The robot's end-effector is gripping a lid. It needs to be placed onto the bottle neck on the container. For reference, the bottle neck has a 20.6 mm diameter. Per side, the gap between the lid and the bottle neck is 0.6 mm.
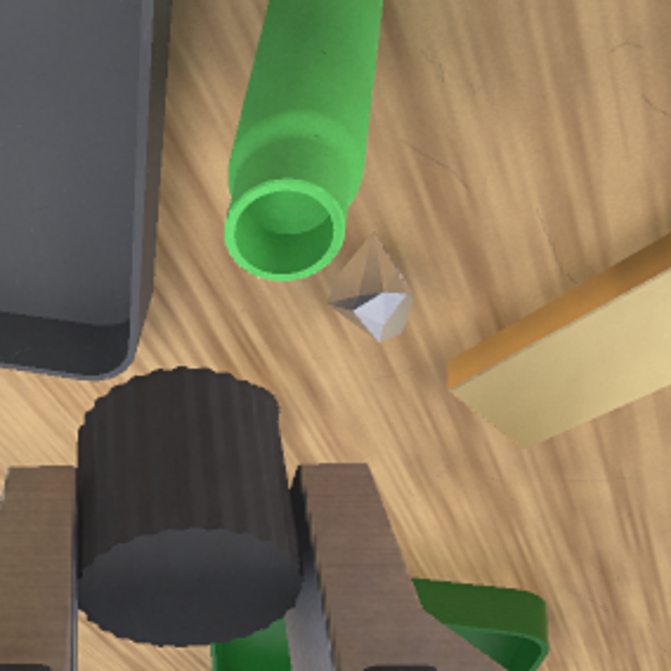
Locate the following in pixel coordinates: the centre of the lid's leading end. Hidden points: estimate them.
(176, 441)
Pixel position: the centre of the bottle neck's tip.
(283, 234)
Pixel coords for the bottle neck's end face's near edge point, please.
(295, 183)
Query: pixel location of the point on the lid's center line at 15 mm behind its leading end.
(182, 533)
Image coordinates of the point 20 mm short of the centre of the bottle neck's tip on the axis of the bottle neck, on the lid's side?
(268, 313)
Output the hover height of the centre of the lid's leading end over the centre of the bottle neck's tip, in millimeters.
58
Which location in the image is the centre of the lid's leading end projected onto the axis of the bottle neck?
(235, 499)
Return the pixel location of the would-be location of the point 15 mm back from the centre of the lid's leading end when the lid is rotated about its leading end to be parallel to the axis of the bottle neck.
(154, 534)
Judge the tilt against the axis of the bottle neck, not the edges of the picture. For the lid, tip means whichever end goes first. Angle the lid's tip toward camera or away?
toward
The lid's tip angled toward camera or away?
away
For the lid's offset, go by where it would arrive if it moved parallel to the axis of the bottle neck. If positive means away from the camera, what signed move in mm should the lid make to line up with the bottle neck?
+10 mm
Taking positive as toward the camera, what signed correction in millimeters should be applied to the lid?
-10 mm
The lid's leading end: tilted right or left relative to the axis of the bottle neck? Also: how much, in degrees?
13° left
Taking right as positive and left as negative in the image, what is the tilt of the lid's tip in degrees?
-13°
